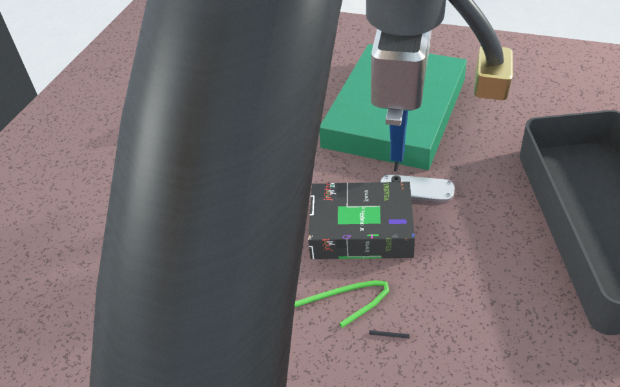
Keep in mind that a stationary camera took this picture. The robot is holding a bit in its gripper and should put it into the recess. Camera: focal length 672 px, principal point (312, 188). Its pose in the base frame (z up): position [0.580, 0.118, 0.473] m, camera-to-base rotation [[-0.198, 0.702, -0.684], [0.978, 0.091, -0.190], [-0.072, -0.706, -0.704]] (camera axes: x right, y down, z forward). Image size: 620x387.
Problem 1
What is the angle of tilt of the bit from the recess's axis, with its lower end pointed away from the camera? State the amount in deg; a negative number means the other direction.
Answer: 3.3

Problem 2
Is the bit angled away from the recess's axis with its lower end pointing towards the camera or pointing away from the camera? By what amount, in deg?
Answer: 3.3° away
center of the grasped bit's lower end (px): (395, 170)

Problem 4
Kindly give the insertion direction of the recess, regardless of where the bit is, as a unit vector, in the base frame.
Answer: [0.00, 0.00, -1.00]
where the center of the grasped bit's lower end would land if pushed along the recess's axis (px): (395, 179)

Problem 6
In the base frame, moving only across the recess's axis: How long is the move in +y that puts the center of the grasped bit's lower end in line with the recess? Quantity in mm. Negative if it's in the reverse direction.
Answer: 0.7

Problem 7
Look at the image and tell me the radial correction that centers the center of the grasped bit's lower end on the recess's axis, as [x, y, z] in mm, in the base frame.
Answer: [-1.4, 0.7, 0.0]

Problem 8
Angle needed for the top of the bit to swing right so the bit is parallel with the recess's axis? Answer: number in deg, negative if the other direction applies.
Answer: -6.6
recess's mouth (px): (396, 178)
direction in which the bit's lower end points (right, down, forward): [-0.04, 0.66, 0.75]

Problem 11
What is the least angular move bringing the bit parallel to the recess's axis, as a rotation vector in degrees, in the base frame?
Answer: [7, -3, 0]

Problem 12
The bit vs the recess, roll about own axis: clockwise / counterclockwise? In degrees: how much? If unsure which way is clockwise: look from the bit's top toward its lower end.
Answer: Unclear from this view: somewhere between 38.0° clockwise and 46.0° counterclockwise. A closer look or another angle would help.
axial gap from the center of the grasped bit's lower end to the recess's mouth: 11.8 mm
